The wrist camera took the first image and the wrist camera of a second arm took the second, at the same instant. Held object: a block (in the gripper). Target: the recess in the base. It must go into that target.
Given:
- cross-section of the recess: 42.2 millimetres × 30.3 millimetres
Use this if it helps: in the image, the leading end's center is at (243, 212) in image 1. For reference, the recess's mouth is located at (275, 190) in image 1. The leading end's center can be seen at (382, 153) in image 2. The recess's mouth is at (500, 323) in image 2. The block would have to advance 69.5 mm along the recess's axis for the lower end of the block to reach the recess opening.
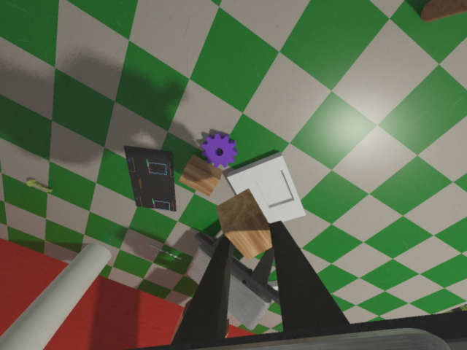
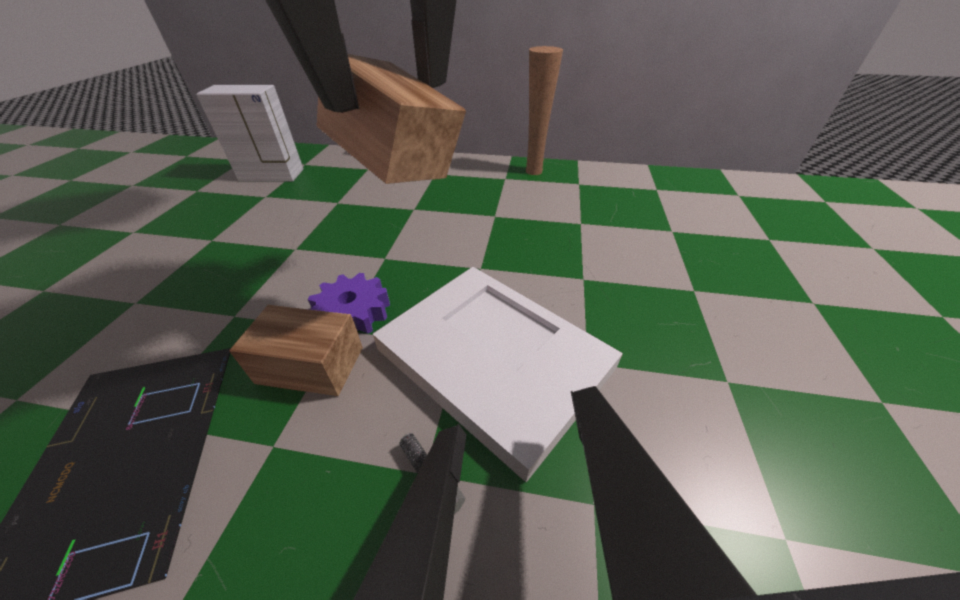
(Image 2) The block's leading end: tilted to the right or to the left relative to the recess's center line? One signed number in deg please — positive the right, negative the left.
-20
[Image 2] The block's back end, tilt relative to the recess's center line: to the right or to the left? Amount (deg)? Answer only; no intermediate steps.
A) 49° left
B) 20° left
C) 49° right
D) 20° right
D
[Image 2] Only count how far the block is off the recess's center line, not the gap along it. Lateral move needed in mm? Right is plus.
39.0 mm
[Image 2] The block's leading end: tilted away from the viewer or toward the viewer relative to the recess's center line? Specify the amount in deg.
2° toward
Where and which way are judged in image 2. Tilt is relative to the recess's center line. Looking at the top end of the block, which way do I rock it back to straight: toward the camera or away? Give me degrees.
Toward the camera, 2°
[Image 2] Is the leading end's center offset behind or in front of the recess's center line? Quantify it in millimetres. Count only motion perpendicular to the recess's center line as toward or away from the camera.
16.2 mm behind
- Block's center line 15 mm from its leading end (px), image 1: (250, 229)
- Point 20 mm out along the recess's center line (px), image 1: (277, 201)
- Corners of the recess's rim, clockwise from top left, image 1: (254, 179), (282, 169), (294, 200), (269, 208)
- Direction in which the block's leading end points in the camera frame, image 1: [-0.26, -0.52, 0.81]
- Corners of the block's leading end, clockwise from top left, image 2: (318, 128), (379, 130), (443, 178), (385, 184)
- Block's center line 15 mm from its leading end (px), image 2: (390, 106)
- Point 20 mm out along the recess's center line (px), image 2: (501, 289)
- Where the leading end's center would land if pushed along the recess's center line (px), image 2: (411, 304)
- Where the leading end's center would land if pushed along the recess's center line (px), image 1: (245, 168)
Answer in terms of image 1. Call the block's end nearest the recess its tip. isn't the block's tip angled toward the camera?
yes
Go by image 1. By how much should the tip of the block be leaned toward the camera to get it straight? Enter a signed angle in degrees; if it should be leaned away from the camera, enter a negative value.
-7°
